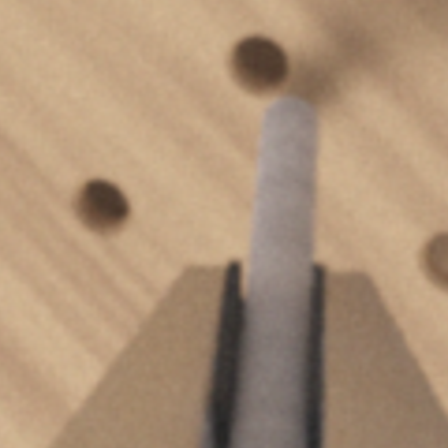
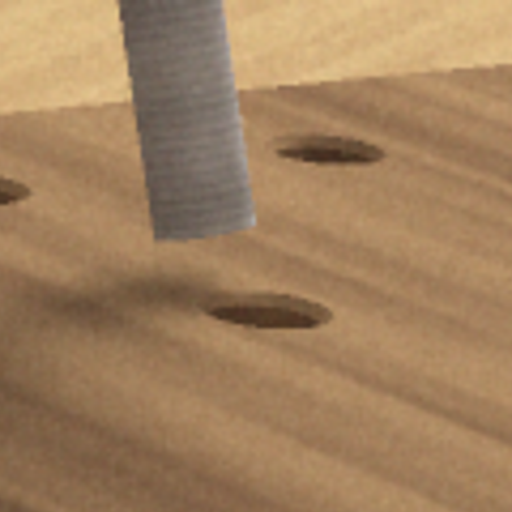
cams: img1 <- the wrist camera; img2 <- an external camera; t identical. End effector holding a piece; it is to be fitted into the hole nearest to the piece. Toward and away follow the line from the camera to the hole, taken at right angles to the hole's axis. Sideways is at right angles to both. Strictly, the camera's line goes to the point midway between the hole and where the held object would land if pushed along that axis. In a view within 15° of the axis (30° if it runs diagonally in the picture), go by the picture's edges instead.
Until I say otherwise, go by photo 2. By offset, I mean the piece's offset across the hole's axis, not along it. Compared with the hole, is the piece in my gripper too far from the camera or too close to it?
It's too far from the camera.
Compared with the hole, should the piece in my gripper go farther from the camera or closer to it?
It should go closer to the camera.
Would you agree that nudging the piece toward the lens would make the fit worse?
No
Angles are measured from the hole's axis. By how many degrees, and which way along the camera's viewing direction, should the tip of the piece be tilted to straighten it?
7.4° away from the camera
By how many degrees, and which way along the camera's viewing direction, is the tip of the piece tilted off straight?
7.4° toward the camera
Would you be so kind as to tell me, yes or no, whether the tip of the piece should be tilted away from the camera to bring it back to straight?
Yes
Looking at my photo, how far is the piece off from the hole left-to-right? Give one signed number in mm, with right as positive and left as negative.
-3.6 mm
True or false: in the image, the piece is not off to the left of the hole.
False
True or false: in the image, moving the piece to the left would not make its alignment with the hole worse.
False
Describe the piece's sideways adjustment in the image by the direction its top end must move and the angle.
Right, 13.9°
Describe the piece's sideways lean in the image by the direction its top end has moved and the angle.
Left, 13.9°
